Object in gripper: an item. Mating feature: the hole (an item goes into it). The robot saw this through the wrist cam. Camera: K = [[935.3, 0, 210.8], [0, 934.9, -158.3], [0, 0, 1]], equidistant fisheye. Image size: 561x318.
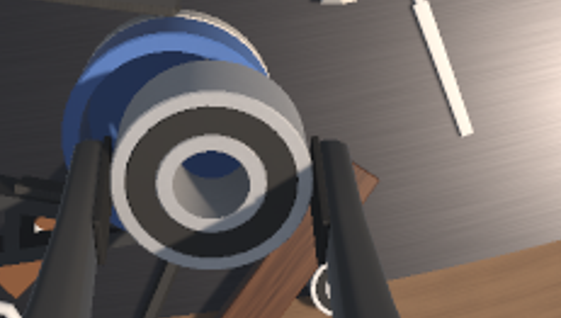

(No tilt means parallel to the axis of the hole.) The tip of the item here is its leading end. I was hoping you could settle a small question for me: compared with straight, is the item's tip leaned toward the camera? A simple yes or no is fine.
Yes
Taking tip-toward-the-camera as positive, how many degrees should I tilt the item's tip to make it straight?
-6.4 degrees
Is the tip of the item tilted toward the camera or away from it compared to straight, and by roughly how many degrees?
Toward the camera, 6.4°
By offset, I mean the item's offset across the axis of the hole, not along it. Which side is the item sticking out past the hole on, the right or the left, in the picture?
right
